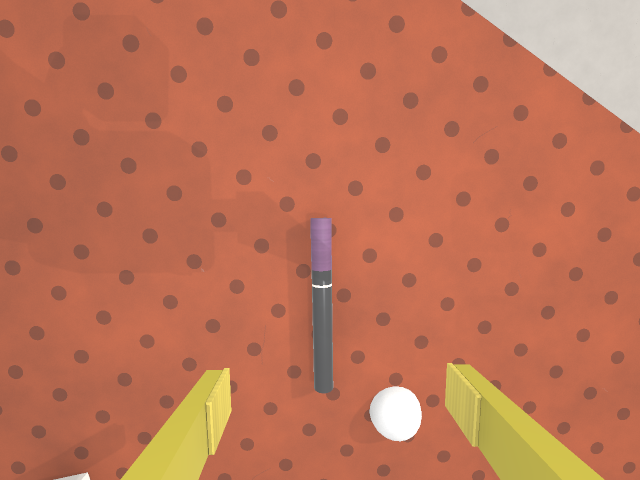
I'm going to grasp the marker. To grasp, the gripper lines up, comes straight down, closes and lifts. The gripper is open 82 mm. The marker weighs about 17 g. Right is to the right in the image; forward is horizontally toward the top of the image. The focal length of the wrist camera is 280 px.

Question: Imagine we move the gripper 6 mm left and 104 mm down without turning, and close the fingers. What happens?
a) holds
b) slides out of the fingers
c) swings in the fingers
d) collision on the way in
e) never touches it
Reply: e

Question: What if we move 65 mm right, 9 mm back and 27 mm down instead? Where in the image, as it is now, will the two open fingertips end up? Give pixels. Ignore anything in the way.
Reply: (382, 367) and (547, 364)

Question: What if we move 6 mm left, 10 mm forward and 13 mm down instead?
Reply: (223, 348) and (418, 344)

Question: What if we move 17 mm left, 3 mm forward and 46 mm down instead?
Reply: (222, 329) and (374, 327)

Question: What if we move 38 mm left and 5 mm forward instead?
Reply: (126, 378) and (347, 372)

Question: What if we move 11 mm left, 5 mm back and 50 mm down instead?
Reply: (236, 339) and (383, 336)

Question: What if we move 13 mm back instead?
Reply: (231, 419) and (443, 413)

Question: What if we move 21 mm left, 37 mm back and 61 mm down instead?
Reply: (227, 380) and (361, 377)

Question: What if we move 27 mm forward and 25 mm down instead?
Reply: (244, 297) and (422, 294)
